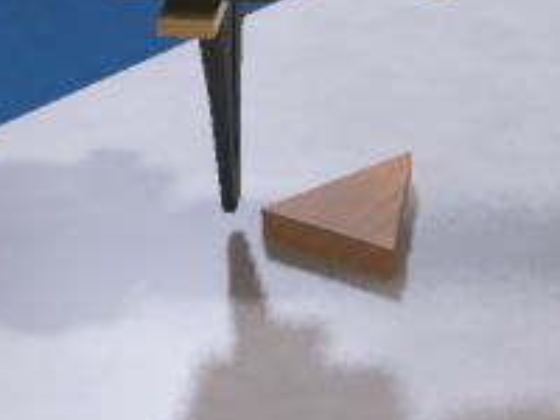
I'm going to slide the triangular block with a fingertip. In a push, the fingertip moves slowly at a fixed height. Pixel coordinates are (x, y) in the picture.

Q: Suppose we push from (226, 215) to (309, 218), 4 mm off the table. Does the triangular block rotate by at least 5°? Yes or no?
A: Yes
